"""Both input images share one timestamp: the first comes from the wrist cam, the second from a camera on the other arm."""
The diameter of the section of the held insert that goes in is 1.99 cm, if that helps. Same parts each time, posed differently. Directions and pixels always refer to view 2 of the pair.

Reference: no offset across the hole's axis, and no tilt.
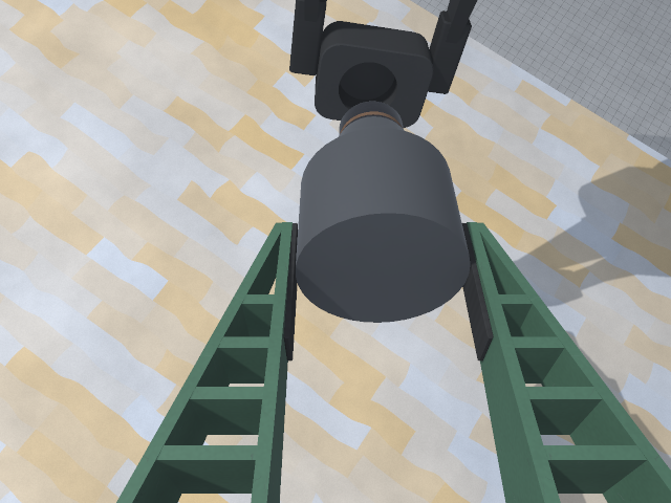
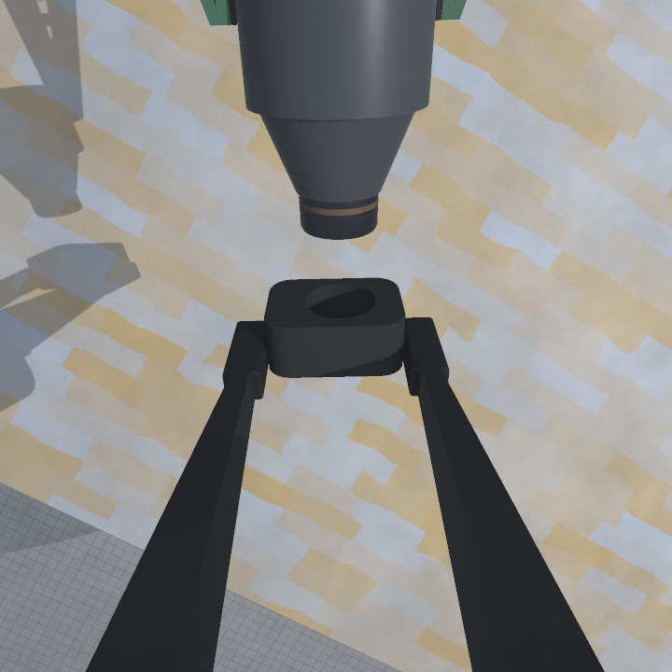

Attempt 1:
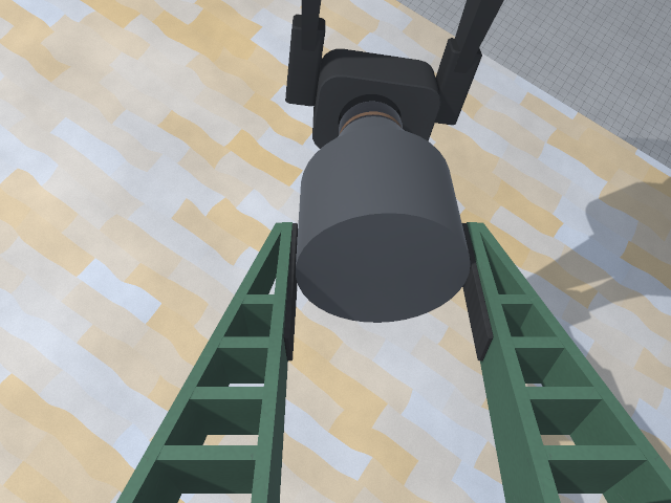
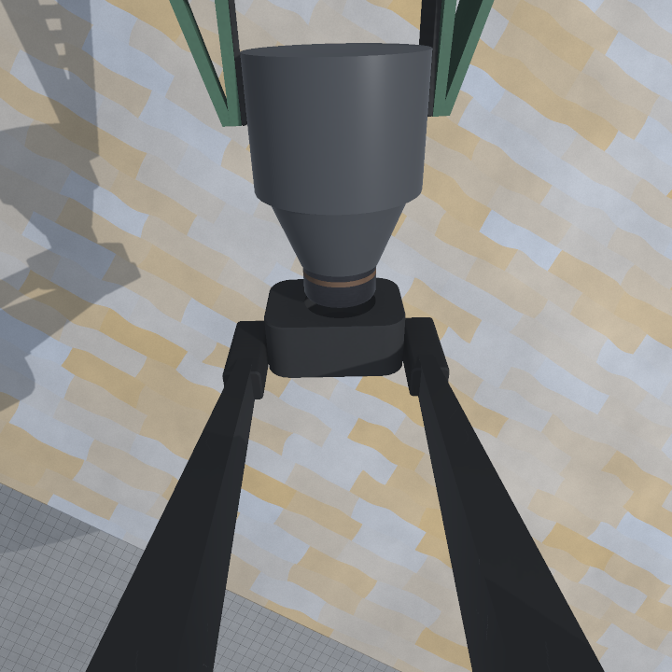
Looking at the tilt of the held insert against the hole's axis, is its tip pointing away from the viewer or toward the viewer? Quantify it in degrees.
0°

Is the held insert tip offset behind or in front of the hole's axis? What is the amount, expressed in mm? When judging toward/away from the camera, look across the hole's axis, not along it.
0.0 mm
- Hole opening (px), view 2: (340, 300)
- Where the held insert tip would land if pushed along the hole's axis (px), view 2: (340, 299)
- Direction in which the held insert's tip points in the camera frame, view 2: [0.02, 0.84, 0.54]

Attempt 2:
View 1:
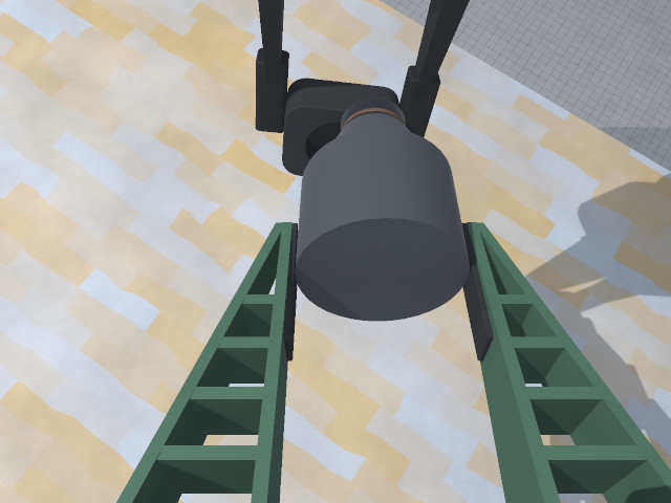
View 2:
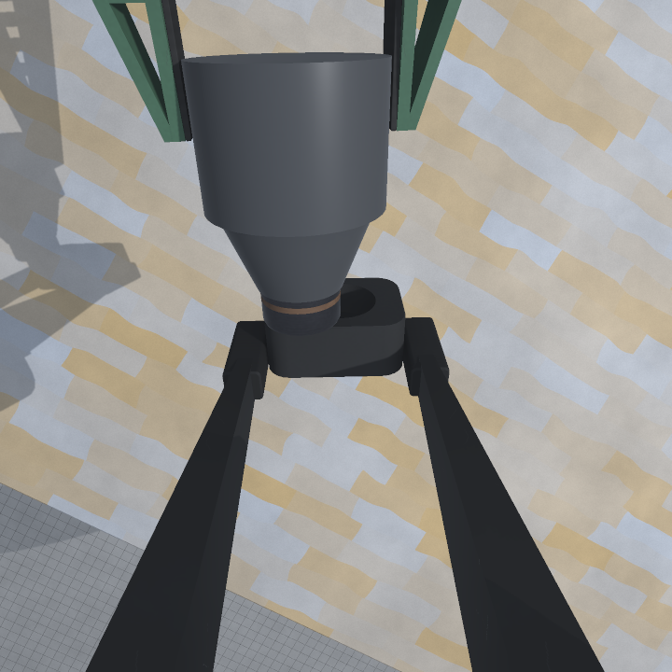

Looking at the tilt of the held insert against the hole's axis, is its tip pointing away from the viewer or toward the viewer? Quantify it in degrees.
2° toward

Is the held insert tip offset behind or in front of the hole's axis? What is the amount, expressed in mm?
12.6 mm in front
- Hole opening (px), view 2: (340, 300)
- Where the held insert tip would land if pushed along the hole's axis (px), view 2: (302, 324)
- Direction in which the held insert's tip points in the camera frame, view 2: [0.01, 0.86, 0.52]

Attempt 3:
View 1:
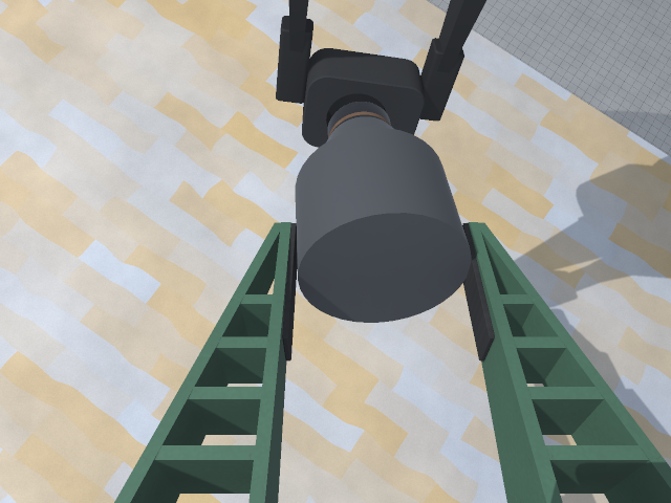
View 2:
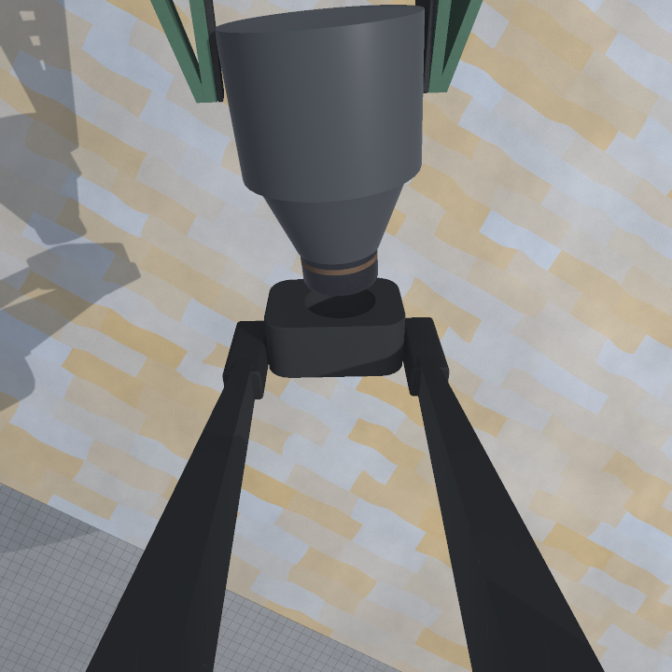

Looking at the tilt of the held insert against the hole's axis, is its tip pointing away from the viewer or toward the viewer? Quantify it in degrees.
4° away

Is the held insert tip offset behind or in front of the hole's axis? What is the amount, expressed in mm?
3.9 mm in front
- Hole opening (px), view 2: (340, 300)
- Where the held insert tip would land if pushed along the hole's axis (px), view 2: (341, 306)
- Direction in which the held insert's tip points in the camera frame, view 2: [0.08, 0.80, 0.59]

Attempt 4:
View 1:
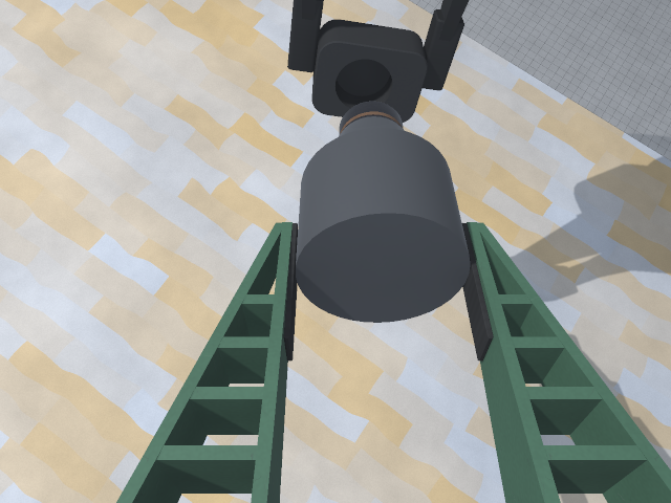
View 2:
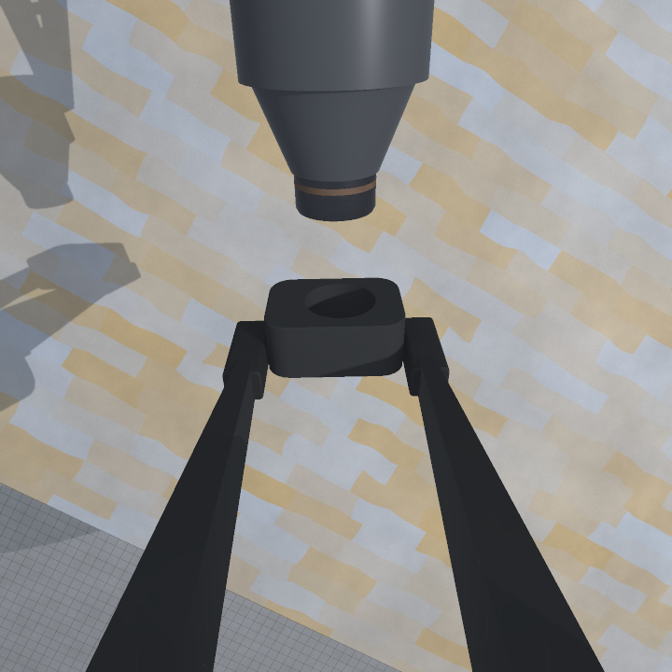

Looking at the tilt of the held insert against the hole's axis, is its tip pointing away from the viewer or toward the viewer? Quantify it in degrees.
0°

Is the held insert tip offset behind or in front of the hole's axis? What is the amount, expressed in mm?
2.0 mm in front
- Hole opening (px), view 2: (340, 300)
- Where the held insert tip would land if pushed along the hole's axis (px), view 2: (337, 303)
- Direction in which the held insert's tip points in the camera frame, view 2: [0.02, 0.84, 0.54]
